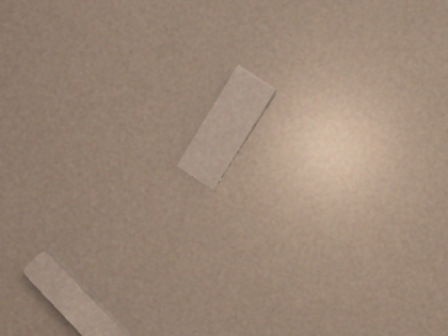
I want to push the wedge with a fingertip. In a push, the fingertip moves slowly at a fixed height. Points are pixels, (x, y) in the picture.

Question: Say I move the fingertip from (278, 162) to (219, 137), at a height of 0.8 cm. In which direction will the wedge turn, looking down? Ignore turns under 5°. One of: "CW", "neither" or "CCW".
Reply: CW
